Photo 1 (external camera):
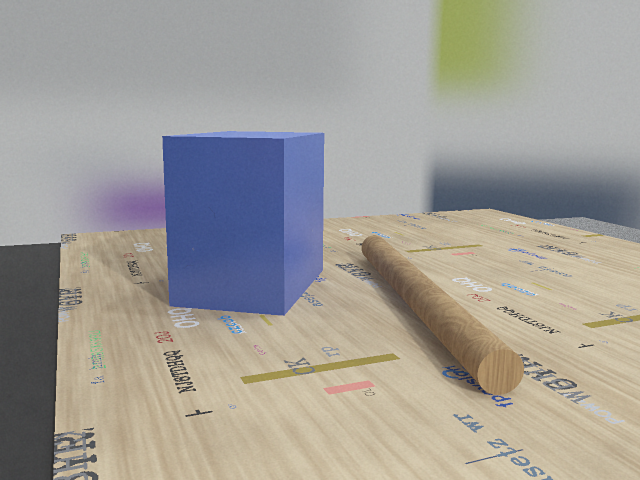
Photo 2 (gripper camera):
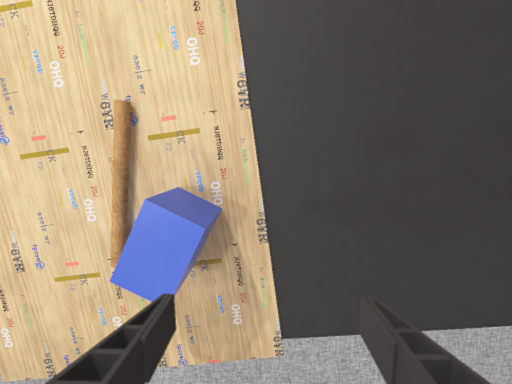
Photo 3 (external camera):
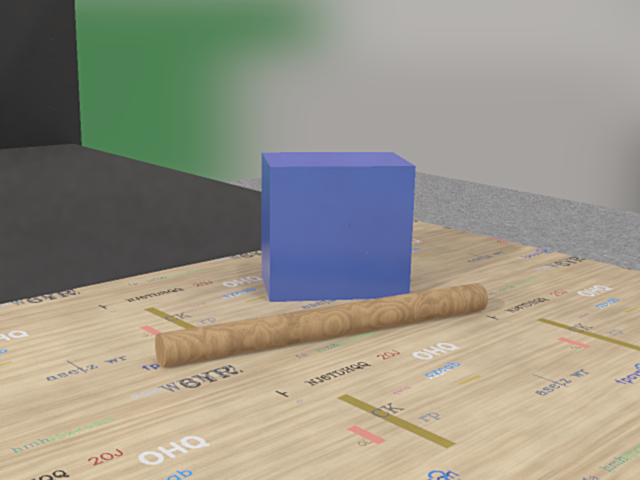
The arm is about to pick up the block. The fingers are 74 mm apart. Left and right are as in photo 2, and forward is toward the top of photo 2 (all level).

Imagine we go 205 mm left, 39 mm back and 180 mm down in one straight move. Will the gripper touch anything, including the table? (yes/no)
yes
